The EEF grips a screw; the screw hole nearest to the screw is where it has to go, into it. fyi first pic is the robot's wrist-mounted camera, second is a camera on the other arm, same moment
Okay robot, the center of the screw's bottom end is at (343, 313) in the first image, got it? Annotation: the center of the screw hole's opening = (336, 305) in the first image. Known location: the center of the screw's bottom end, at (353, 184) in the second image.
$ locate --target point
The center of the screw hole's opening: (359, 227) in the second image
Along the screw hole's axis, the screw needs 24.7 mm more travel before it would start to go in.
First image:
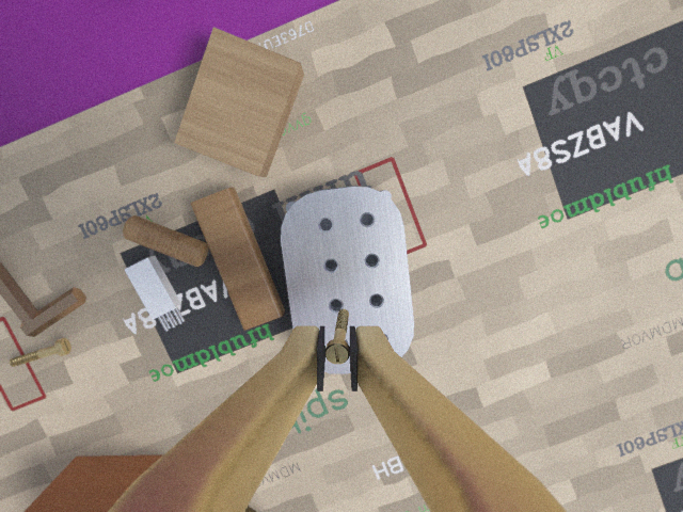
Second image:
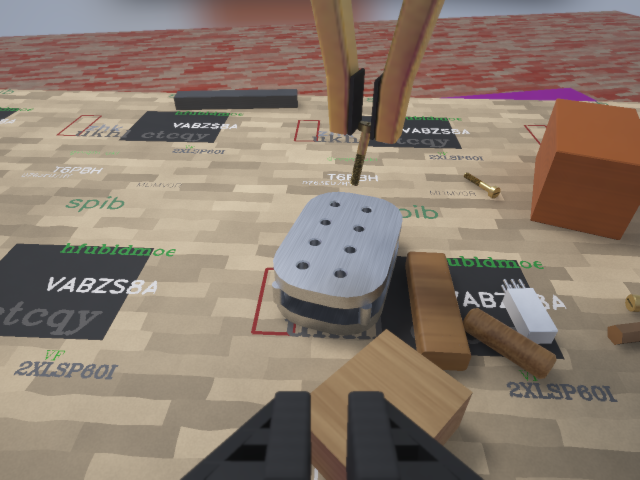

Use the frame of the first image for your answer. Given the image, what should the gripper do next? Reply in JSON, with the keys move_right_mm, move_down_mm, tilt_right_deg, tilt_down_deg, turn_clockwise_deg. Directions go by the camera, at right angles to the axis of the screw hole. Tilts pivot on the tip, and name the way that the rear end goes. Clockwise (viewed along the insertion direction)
{"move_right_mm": -2.7, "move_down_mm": 3.4, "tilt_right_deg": 5, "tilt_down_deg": -14, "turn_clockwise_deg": 0}
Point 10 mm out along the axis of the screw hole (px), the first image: (336, 312)
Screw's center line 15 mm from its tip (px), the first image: (340, 335)
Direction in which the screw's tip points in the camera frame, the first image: [0.09, -0.38, 0.92]
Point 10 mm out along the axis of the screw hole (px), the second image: (360, 210)
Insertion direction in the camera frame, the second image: [0.00, 0.79, 0.62]
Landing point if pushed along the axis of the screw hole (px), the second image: (351, 230)
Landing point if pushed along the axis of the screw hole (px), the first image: (342, 297)
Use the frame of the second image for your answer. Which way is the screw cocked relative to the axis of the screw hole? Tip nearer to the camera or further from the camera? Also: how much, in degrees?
11° nearer
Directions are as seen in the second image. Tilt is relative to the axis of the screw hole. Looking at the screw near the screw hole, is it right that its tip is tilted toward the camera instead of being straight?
Yes
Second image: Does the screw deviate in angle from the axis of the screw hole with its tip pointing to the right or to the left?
Left
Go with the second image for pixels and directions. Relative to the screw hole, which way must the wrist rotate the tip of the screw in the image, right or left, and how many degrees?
Right, 9 degrees
